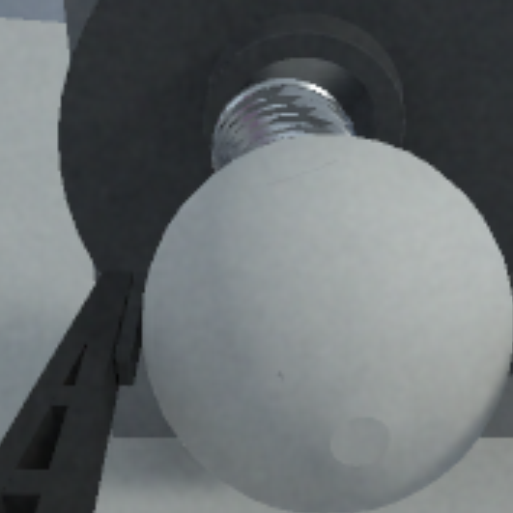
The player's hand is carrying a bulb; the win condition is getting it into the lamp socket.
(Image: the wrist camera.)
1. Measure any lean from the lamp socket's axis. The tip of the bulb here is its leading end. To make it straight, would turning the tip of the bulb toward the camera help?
Yes
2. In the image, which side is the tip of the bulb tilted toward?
Left
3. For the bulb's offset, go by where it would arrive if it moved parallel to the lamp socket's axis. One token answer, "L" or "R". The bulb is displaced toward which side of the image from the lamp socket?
L
